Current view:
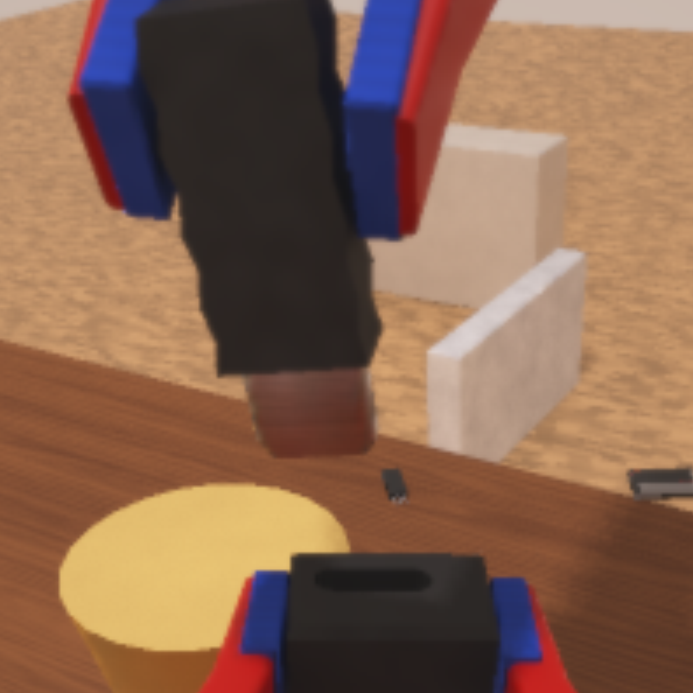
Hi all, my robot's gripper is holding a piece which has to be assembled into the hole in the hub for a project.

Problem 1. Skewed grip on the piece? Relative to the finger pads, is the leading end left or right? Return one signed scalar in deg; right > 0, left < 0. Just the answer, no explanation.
10

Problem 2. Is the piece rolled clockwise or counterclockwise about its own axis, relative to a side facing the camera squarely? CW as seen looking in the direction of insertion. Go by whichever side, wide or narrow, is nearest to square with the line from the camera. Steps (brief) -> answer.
Across its leading end, its midline runs from [270, 451] to [372, 446]
Square to the camera, that would run from [269, 459] to [372, 439]
So it's rolled about 17° clockwise
So: clockwise

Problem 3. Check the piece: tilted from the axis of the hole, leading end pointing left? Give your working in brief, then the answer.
Leading end at [320, 449]
50 mm back along its center line: [239, 42]
If it were straight, that would be at [324, 35]
The difference has a component of 84.5 px left
At about 9.36 px/mm, that's 84.5 / 9.36 = 9.0 mm
Its back end leans asin(9.0 / 50) = 10° that way, so its leading end points right
So: no

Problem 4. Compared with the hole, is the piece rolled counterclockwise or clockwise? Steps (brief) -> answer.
Across its leading end, its midline runs from [270, 451] to [372, 446]
Matched to the hole, that would run from [269, 457] to [372, 441]
So it's rolled about 11° clockwise
So: clockwise

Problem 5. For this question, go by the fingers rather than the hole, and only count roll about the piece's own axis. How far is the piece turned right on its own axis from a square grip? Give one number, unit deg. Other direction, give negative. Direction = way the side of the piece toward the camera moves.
0

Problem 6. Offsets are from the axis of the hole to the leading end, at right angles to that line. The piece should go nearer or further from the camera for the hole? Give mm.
Further, 7.1 mm.

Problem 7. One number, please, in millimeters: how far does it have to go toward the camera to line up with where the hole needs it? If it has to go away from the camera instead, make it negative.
-7.1 mm

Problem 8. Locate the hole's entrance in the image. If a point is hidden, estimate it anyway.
[373, 579]

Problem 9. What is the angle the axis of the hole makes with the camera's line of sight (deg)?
55°

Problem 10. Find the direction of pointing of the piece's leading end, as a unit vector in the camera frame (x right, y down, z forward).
[0.15, 0.78, 0.61]

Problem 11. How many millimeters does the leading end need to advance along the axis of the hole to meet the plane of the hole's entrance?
26.2 mm

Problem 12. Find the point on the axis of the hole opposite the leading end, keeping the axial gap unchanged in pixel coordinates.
[379, 426]

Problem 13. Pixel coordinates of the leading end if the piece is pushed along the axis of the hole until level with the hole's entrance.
[319, 605]

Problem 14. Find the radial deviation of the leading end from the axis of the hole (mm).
10.7 mm
